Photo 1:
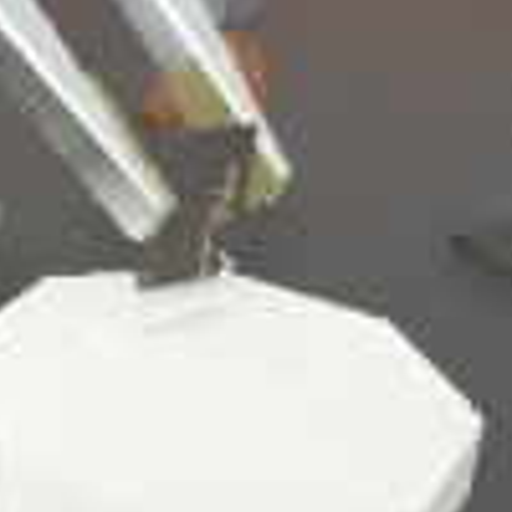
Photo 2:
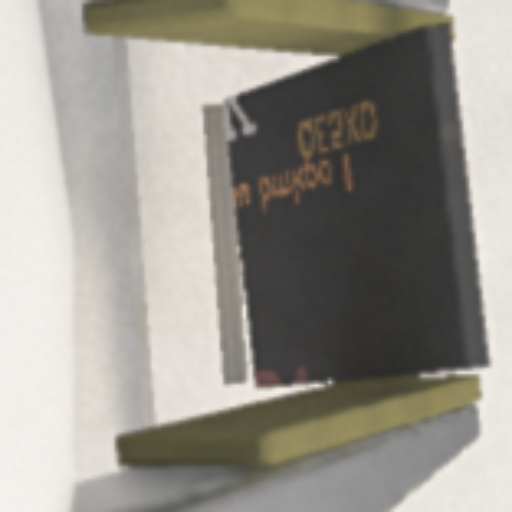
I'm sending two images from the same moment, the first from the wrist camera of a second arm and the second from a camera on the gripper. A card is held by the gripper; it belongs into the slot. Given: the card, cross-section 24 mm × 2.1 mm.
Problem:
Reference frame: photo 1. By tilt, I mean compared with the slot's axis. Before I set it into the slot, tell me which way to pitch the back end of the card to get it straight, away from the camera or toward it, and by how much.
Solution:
Toward the camera by 3°

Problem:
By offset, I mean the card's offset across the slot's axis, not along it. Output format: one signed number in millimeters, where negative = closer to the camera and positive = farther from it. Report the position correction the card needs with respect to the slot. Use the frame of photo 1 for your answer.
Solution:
-1.2

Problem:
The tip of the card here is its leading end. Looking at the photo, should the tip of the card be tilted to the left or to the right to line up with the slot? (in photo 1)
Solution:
To the right.

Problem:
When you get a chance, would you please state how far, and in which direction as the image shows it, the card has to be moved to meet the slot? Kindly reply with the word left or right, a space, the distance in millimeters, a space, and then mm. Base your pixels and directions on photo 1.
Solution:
right 1.3 mm

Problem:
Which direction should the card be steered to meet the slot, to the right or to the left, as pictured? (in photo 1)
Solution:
It should be steered to the right.

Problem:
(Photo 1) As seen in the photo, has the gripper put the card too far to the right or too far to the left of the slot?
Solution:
It has put it too far to the left.
